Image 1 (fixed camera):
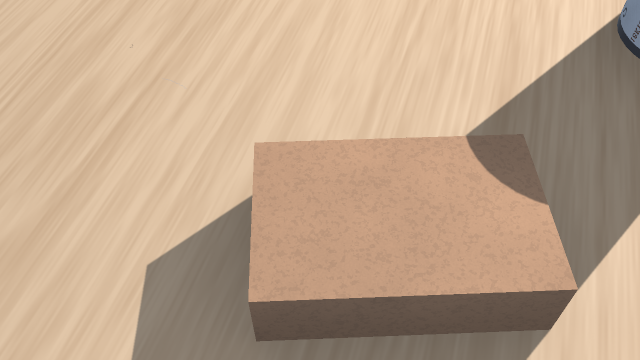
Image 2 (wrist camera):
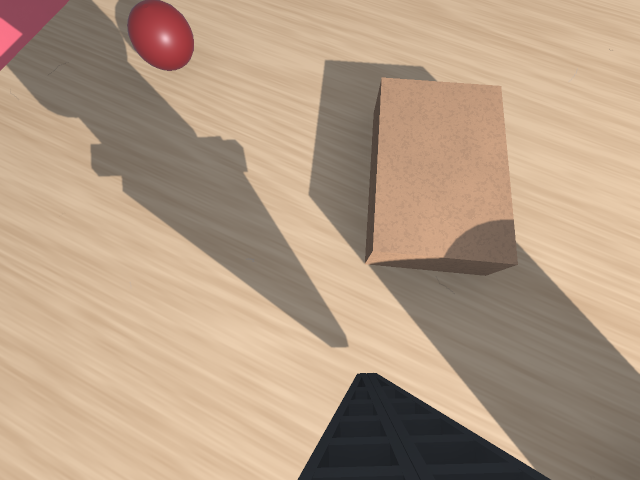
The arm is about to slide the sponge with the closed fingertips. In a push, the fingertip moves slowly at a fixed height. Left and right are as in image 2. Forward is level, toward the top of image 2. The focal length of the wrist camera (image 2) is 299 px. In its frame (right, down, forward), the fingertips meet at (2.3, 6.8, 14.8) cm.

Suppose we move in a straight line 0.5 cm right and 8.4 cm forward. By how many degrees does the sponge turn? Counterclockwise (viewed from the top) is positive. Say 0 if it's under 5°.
-12

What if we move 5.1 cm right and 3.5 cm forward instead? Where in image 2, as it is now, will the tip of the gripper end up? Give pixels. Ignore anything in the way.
(461, 306)

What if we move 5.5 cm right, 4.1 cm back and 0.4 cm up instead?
(497, 479)

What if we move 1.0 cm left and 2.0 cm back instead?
(347, 423)
